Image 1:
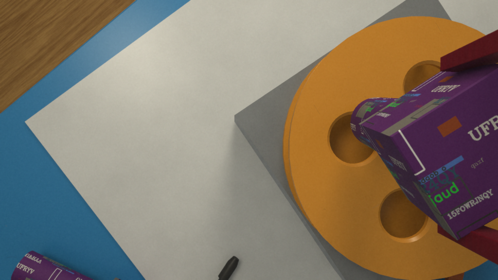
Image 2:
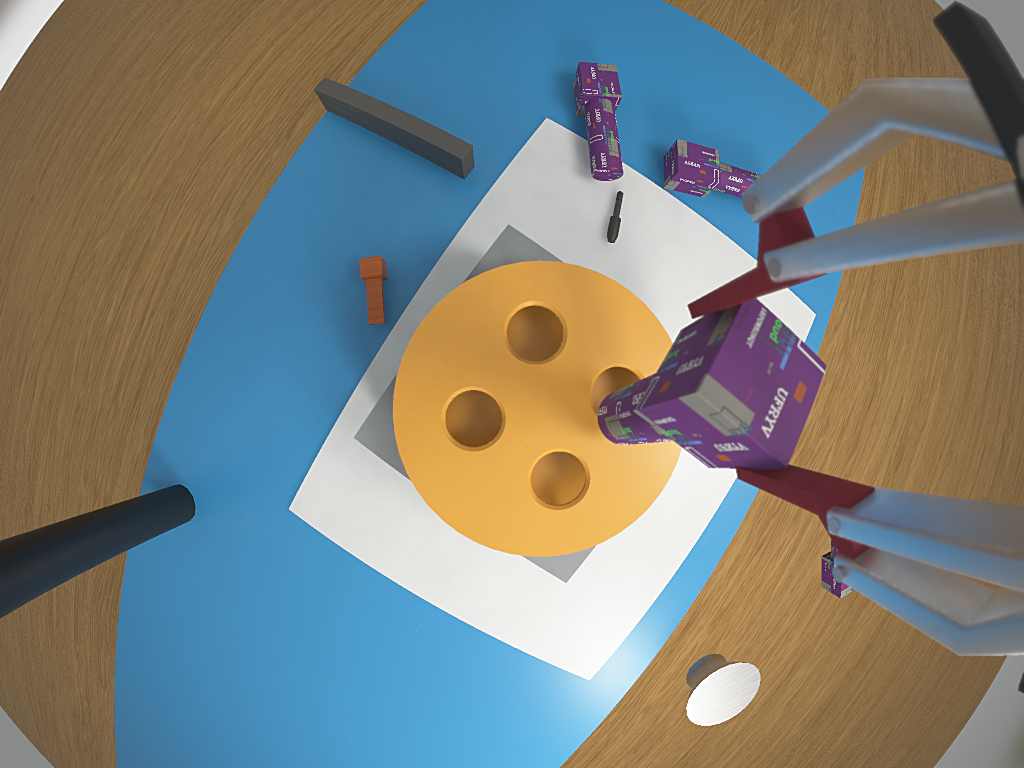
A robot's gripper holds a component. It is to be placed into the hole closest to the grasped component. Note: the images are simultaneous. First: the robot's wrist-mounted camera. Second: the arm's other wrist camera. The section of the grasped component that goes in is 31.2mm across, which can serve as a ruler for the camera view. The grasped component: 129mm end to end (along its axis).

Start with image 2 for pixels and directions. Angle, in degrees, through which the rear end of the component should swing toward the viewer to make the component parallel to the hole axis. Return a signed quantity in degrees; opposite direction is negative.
2.4
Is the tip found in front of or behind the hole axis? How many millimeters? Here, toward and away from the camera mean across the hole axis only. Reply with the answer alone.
in front, 1.0 mm
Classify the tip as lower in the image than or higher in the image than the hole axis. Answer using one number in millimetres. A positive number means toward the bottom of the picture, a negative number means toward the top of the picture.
13.0
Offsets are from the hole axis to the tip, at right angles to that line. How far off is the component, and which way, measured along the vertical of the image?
13.0 mm toward the bottom
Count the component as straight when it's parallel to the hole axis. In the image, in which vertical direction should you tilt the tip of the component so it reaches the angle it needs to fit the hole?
Up
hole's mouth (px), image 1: (354, 139)
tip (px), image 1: (375, 121)
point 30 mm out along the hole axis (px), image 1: (370, 138)
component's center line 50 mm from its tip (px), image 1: (399, 129)
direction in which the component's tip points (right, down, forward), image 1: [0.08, -0.12, 0.99]
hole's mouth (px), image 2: (619, 394)
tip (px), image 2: (623, 417)
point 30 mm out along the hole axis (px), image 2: (635, 395)
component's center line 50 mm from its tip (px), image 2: (661, 407)
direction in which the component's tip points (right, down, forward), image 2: [-0.11, 0.16, 0.98]
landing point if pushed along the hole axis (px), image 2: (614, 415)
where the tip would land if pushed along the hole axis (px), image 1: (365, 123)
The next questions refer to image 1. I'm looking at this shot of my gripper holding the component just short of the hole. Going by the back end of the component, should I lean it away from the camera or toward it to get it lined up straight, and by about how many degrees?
Away from the camera, 7.4°
